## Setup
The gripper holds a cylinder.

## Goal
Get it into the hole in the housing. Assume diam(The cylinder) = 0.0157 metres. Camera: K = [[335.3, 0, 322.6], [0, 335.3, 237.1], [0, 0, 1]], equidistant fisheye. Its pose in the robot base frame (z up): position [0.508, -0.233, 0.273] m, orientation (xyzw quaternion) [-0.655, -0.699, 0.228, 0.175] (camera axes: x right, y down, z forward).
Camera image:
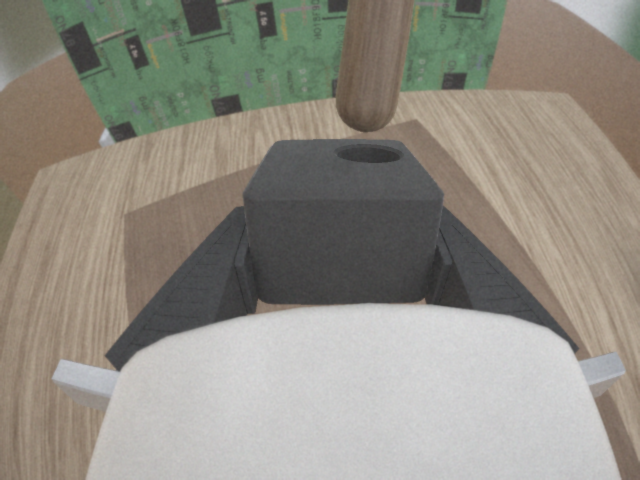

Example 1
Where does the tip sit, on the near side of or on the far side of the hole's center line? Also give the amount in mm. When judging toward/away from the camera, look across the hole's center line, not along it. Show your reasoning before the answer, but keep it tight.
Tip at (361, 130), hole at (368, 152)
Gap along the axis ≈ 6.6 mm
Pushed straight in, it lands at (361, 155)
Its miss has a component of 2.9 px to the near side
Scale that way ≈ 0.99 px/mm
Offset = 2.9 / 0.99 = 2.9 mm
So: Near side, 2.9 mm
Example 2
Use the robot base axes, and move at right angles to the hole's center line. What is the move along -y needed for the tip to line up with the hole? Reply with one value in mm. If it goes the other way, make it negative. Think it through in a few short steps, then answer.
Move right ≈ 2.1 mm, along [0.03, 1.00, 0.01]
Move to the far side ≈ 3.0 mm, along [-0.89, 0.03, -0.45]
y: 2.1 × 1.0 + 3.0 × 0.03 = 2.2 mm
So: -2.2
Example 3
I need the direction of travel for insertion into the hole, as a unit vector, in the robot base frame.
[0.45, 0.00, -0.89]
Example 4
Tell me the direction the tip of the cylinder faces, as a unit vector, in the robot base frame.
[0.45, -0.13, -0.89]
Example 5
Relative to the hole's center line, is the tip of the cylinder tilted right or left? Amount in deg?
Left, 7°
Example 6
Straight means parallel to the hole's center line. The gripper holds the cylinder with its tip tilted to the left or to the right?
The tip is tilted to the left.
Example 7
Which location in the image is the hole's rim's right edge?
(400, 154)
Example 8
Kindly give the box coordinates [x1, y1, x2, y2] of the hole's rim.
[336, 144, 400, 161]
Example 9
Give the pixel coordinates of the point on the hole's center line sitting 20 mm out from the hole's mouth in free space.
(370, 79)
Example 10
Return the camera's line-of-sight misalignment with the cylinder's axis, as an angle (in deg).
78°
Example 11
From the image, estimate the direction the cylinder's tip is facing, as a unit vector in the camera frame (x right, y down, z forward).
[-0.12, 0.85, 0.51]
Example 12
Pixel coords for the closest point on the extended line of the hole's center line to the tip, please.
(369, 128)
